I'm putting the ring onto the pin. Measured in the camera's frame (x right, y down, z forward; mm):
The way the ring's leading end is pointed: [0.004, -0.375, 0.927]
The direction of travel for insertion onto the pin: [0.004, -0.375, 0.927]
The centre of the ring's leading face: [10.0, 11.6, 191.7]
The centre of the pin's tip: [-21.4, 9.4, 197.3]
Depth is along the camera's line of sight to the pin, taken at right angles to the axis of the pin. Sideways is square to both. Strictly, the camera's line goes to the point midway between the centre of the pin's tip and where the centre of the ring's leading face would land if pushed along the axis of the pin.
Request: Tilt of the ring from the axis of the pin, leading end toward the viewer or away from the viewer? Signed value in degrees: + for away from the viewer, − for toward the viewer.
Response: 0.0
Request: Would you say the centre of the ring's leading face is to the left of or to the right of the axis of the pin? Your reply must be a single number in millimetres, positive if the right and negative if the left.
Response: +31.4
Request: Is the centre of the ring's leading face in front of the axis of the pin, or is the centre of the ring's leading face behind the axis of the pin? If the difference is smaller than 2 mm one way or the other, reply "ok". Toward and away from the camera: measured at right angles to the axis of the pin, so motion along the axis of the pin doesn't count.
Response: In front
